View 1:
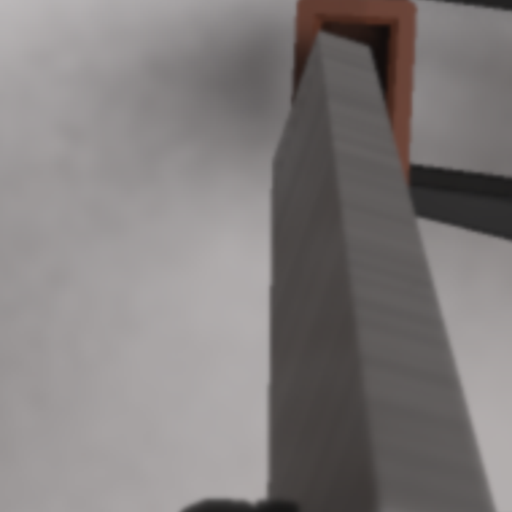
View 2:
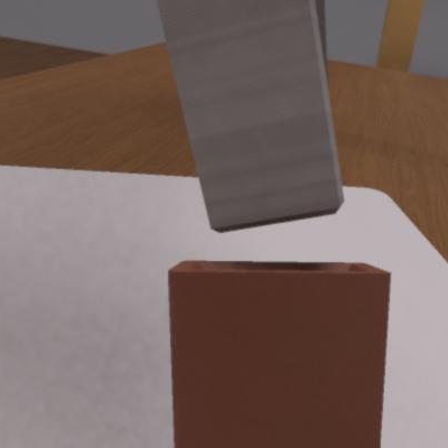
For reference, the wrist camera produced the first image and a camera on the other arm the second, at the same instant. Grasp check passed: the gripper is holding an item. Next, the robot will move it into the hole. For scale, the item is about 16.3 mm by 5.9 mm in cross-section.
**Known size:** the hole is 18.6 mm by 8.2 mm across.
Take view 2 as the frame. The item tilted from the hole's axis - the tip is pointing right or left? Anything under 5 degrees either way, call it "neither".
Right
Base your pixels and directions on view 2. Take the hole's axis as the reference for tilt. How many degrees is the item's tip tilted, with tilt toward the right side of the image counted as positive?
12°
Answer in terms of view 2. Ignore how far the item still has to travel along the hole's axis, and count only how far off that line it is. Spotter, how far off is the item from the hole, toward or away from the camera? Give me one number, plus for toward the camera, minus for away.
-4 mm
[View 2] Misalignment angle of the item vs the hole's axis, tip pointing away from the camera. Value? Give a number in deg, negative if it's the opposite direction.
6
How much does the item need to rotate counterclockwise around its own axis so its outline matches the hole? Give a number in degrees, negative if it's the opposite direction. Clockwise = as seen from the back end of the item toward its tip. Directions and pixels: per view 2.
16
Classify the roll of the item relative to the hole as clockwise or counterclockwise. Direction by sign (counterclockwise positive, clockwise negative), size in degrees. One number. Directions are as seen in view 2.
-16
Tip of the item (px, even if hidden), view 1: (319, 102)
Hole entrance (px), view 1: (351, 102)
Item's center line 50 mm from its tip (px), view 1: (343, 323)
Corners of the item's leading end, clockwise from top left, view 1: (322, 37), (359, 49), (317, 166), (280, 156)
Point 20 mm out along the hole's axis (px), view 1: (346, 123)
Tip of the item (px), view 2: (279, 221)
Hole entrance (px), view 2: (278, 266)
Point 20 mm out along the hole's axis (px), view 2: (280, 89)
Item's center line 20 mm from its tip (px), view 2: (246, 45)
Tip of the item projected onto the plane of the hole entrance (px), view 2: (279, 263)
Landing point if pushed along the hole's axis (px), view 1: (322, 98)
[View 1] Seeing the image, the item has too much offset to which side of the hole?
The left
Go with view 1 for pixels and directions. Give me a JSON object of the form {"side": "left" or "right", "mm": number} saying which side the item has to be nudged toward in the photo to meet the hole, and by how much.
{"side": "right", "mm": 3}
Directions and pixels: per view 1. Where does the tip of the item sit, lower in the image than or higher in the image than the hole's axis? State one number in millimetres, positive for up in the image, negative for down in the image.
0
